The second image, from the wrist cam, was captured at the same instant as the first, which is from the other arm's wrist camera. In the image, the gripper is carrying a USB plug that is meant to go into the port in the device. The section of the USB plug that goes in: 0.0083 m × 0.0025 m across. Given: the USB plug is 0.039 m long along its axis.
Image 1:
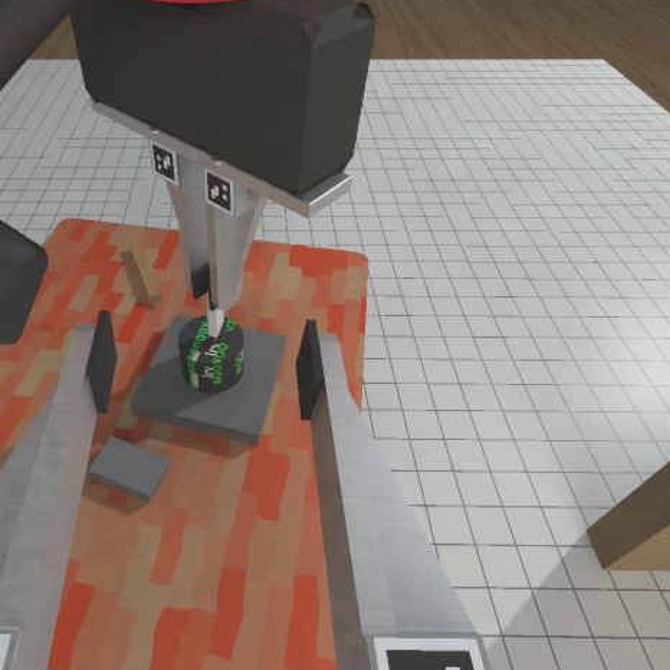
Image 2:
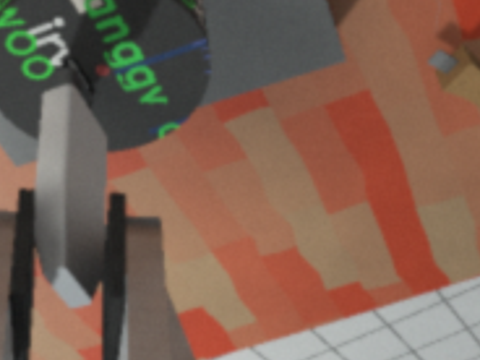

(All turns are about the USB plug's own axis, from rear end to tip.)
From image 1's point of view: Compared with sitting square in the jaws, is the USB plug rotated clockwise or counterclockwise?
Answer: Counterclockwise
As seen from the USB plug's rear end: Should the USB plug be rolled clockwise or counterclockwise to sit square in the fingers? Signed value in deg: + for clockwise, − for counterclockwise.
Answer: 28
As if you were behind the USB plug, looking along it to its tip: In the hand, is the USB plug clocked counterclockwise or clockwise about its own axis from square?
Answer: Counterclockwise
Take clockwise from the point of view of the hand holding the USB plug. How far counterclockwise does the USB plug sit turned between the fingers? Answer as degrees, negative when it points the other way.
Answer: 28
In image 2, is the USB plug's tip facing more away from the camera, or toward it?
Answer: Away
